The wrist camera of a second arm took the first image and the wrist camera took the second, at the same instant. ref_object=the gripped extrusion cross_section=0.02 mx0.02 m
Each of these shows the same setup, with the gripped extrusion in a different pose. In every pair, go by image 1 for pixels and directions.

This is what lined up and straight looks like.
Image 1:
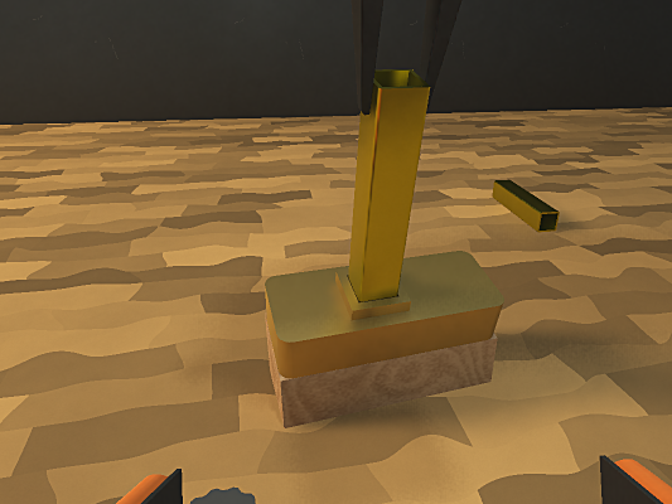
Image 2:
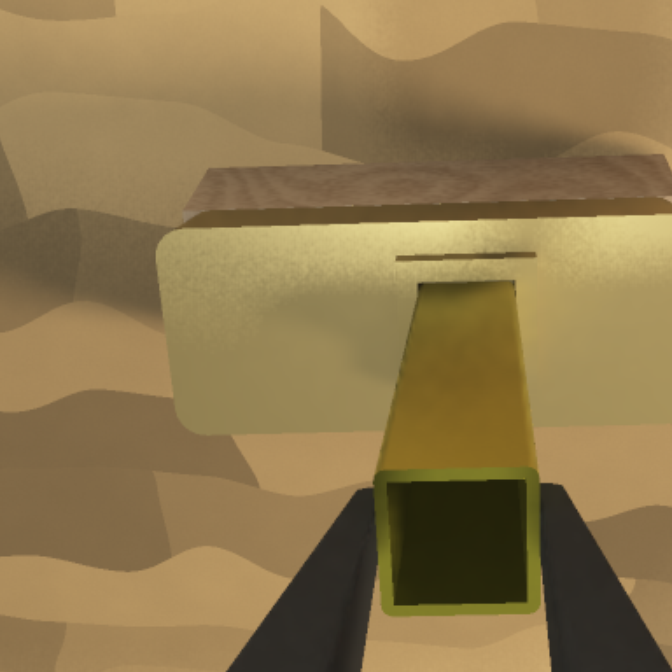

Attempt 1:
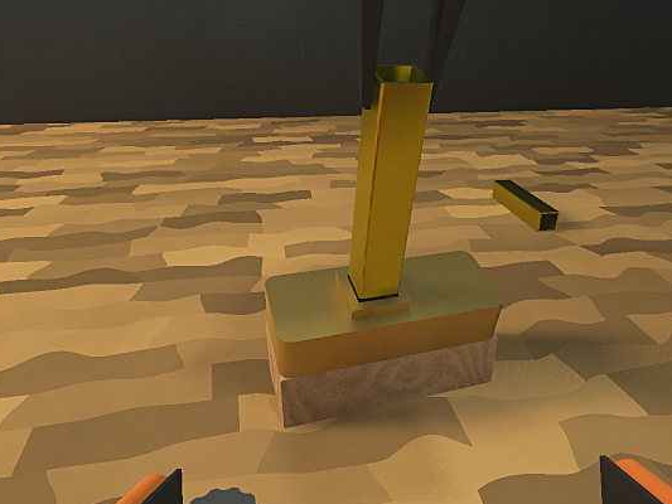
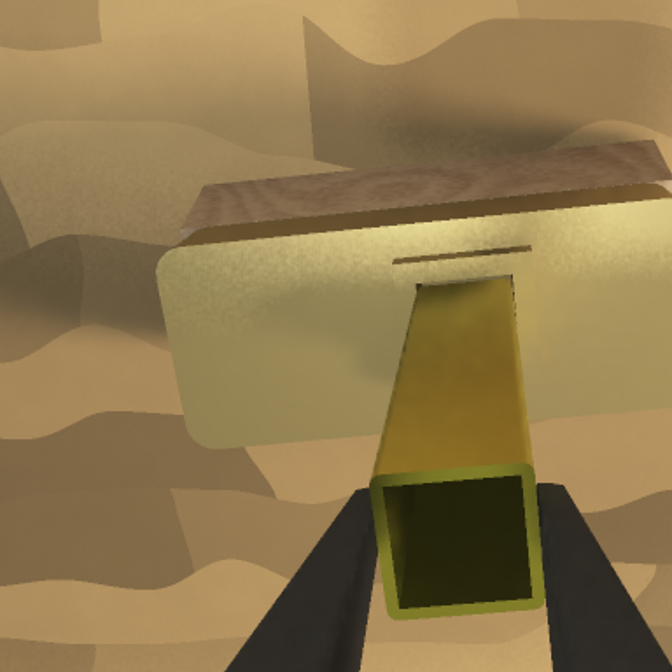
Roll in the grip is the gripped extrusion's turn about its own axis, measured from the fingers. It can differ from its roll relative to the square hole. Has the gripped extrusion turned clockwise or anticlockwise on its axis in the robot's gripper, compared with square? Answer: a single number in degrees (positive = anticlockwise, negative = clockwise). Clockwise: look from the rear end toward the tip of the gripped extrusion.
3.9

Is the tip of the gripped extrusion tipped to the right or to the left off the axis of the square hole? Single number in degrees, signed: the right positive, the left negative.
-0.4

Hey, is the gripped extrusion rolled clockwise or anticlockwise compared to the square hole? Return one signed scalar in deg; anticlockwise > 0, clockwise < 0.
0.0

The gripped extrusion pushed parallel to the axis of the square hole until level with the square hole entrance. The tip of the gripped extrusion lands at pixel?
[372, 285]

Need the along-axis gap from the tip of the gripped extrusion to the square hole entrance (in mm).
1.9

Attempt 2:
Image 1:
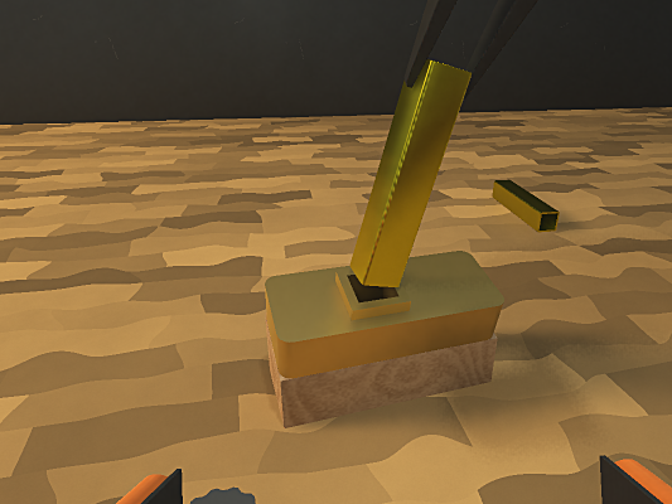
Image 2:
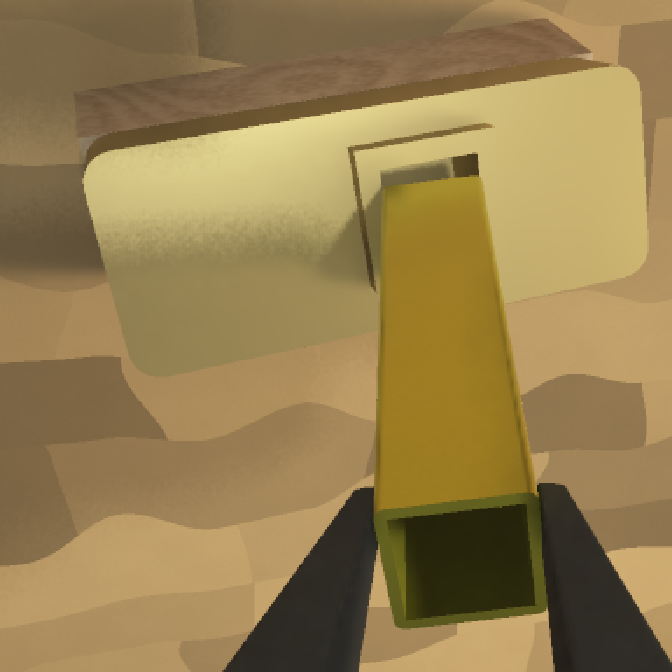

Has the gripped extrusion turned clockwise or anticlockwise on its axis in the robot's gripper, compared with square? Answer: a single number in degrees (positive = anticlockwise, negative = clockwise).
4.3

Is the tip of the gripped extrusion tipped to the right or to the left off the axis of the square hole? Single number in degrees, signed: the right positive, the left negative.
-10.1

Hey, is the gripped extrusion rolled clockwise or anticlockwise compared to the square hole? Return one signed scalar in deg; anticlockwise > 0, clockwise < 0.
1.0

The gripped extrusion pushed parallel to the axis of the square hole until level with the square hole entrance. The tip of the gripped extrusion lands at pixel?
[373, 282]

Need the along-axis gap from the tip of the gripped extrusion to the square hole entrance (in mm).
4.2
